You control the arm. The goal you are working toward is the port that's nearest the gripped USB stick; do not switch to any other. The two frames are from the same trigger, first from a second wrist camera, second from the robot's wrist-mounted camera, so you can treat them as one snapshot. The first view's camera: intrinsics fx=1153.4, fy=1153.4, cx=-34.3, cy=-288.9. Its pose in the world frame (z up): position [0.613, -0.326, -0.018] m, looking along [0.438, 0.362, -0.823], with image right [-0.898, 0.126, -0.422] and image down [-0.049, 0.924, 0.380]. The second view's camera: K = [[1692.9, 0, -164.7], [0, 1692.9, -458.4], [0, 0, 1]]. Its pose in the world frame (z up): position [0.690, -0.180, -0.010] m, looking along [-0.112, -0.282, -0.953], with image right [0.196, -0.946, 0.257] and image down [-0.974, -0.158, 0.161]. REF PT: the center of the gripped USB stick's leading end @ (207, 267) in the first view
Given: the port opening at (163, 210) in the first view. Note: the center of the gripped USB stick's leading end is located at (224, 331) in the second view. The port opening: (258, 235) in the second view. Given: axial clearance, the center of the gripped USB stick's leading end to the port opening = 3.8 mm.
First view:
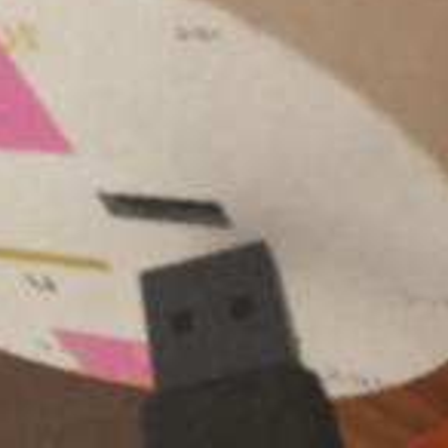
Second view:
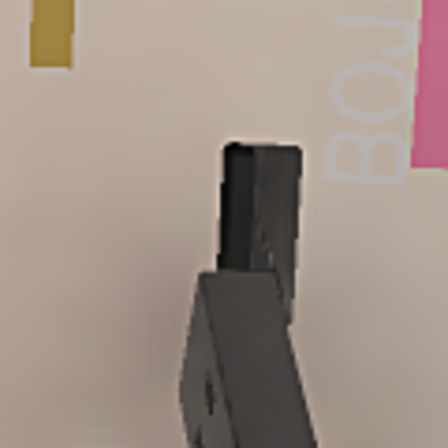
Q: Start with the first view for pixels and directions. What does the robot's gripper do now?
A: Tilt the gripped USB stick's back end 17.8° left and 12.8° farther from the camera, pivoting on its leading end. Shift the gripped USB stick 4.8 mm left and 0.7 mm closer to the camera. Then slide it straight in.
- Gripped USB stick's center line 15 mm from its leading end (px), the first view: (241, 443)
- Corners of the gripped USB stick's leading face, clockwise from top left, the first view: (136, 270), (265, 236), (279, 265), (153, 297)
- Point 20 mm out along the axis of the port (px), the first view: (118, 445)
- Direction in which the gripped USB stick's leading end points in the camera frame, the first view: [0.00, -0.51, 0.86]
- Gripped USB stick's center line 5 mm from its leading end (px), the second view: (241, 409)
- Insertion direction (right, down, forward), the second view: [0.08, -0.16, 0.98]
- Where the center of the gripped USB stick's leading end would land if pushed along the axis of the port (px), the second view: (215, 294)
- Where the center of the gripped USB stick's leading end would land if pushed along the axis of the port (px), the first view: (214, 227)
